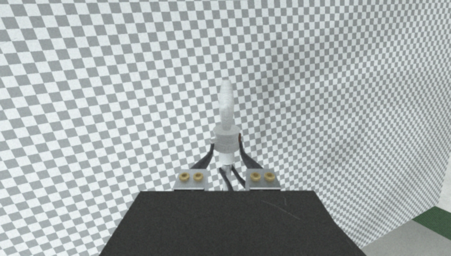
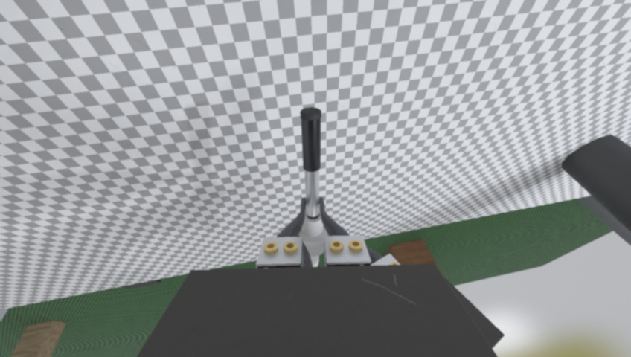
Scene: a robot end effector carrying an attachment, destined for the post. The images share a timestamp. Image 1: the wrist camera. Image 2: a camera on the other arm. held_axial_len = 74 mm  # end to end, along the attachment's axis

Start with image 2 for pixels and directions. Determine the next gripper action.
Tilt the attachment's back end 2° right and 4° toward the camera, pivoting on its leading end. Then guide it straight on.

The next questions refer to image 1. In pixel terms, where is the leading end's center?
x=226, y=160

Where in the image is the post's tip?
x=226, y=162

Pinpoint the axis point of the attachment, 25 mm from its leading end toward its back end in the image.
x=226, y=137

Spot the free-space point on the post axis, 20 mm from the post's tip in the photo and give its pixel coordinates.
x=226, y=145

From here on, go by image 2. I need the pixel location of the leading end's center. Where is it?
x=313, y=214

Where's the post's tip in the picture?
x=312, y=212

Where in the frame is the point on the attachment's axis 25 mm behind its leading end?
x=312, y=236

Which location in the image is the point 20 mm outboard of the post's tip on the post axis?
x=313, y=231

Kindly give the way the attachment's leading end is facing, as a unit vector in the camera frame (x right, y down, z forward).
[0.03, -0.78, -0.62]

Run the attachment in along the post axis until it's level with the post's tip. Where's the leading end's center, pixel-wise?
x=312, y=211

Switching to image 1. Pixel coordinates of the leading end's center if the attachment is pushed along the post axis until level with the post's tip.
x=226, y=162
